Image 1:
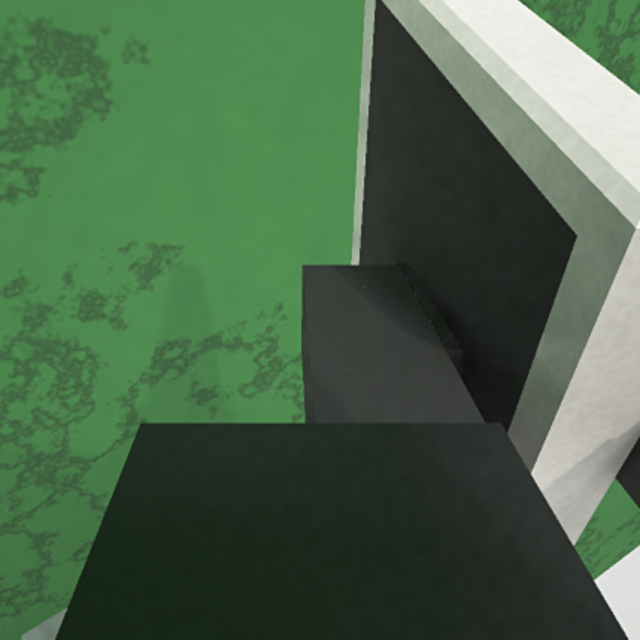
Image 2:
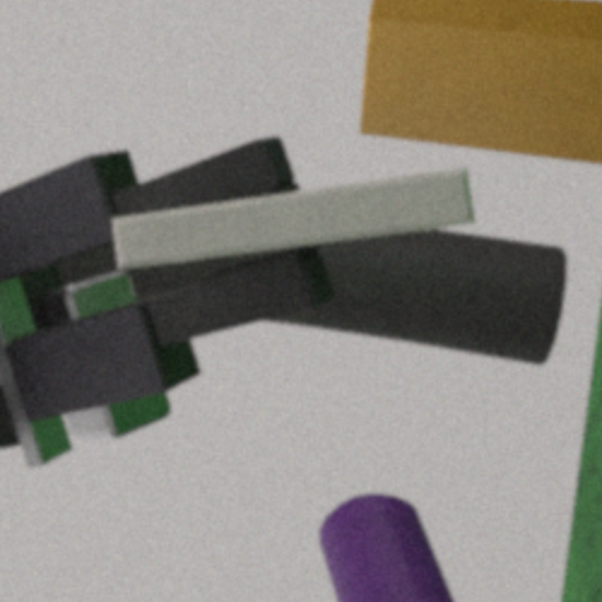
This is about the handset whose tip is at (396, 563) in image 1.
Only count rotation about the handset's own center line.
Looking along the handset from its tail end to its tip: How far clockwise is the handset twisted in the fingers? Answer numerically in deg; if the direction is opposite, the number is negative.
-10

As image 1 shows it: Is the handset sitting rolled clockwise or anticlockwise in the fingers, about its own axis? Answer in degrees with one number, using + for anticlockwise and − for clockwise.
10

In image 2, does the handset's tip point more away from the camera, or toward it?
Toward

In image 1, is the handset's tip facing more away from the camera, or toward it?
Away
